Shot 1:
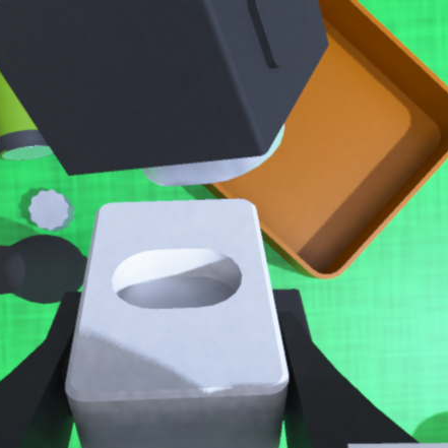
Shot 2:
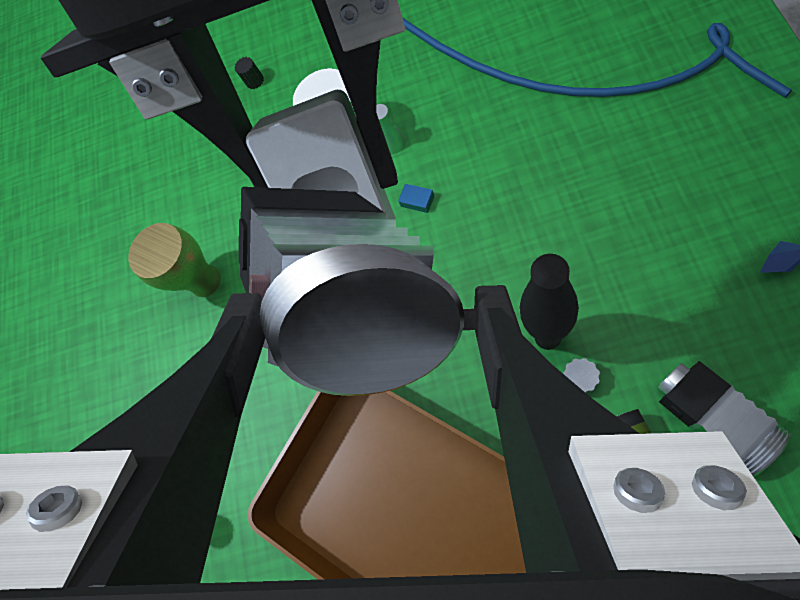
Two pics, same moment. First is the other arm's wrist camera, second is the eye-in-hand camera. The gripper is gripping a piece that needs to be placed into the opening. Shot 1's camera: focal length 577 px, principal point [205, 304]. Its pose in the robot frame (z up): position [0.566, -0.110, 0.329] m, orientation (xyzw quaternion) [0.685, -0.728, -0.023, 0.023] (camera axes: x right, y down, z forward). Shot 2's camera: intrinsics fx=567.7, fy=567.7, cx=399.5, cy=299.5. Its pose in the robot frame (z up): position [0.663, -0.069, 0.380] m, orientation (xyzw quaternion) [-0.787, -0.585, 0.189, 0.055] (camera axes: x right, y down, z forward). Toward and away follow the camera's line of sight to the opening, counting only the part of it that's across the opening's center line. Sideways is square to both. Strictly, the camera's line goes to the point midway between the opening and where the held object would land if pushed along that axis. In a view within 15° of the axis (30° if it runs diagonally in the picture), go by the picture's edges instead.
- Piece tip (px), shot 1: [213, 151]
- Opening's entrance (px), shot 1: [177, 277]
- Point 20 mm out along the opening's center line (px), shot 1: [171, 169]
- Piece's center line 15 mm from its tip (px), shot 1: [167, 48]
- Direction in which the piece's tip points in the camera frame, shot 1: [0.38, 0.67, 0.64]
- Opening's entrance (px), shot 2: [324, 194]
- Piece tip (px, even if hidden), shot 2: [294, 228]
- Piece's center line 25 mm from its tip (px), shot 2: [315, 255]
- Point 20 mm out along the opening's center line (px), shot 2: [317, 220]
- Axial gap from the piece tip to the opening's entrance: 23.2 mm
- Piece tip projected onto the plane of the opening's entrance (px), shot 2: [305, 197]
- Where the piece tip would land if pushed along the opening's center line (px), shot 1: [213, 280]

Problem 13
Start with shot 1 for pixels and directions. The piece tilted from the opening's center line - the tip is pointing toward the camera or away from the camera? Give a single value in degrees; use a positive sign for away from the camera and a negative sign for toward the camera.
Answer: 1

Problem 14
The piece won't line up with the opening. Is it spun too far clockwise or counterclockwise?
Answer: It's spun 28° too far clockwise.

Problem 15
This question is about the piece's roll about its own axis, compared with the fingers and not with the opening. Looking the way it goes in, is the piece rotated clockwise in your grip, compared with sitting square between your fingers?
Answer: Yes

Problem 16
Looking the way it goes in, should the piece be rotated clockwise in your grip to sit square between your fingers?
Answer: No

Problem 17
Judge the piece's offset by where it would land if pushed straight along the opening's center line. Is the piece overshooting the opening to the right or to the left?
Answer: right

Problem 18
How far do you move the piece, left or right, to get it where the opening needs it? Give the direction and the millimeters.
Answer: 6.0 mm left

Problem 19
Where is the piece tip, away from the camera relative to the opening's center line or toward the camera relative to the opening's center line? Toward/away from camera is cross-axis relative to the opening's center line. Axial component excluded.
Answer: Toward

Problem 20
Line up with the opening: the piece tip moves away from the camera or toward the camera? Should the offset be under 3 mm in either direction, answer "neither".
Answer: neither

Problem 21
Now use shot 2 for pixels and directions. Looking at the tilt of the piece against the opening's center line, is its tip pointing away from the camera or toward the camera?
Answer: Away

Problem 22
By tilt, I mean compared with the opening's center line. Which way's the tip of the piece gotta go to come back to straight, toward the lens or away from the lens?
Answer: Toward

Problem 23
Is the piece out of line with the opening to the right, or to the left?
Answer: left

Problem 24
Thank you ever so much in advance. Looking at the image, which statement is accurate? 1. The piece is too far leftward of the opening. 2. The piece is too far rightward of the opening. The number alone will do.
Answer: 1
